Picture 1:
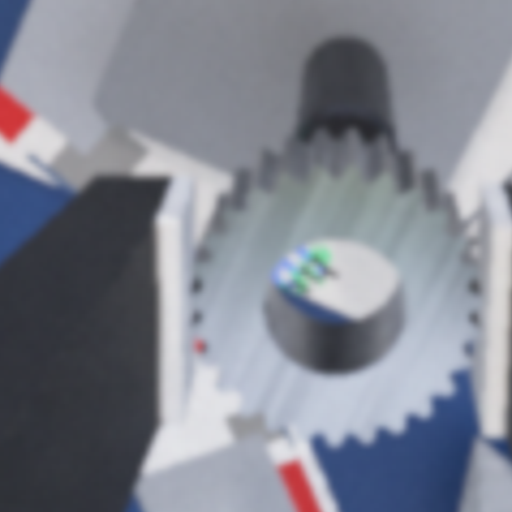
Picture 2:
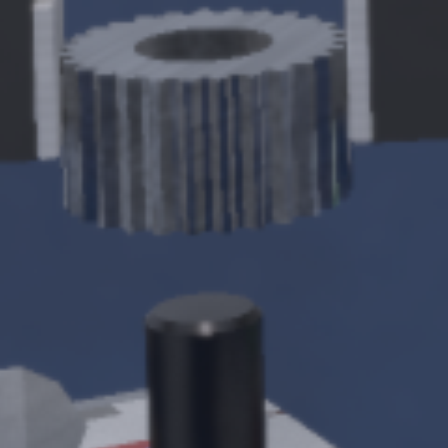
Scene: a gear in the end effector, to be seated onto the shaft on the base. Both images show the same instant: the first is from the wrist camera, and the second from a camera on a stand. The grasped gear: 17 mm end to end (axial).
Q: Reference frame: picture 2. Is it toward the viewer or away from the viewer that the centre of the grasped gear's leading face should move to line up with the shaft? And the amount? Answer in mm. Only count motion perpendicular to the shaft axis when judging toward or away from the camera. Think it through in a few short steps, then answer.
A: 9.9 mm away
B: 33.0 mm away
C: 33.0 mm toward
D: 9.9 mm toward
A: Picture 2: leading end at (209, 194), shaft at (203, 307)
Picture 1: leading end at (336, 260), shaft at (345, 157)
Let g be the gap along the axis, d the offset away from picture 2's camera, and s the offset to the right in picture 2
s ≈ 1.0 mm
In picture 2 it looks 12.4 mm out along the axis: 0.96 g + 0.29 d = 12.4
In picture 1 it looks 12.0 mm out along the axis: 0.24 g + 0.97 d = 12.0
Solving: g = 9.9 mm, d = 9.9 mm
Answer: D
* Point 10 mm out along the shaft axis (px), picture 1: (345, 178)
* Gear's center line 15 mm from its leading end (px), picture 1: (335, 302)
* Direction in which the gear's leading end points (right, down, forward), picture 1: [0.00, -0.31, 0.95]
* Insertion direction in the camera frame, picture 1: [0.00, -0.31, 0.95]
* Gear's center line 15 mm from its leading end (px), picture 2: (204, 63)
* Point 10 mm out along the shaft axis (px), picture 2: (200, 219)
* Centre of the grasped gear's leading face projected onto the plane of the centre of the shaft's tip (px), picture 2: (211, 281)
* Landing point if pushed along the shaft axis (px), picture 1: (336, 235)

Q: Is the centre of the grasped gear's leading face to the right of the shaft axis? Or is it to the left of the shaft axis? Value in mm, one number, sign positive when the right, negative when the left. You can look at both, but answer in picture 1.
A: -0.9

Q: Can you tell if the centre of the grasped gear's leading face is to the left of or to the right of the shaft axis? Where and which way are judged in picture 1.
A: Left

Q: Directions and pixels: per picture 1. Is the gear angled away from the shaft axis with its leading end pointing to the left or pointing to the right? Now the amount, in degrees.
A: 0°

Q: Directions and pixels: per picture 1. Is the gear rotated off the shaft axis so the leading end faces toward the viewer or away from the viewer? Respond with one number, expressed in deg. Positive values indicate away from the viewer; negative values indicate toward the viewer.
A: 0
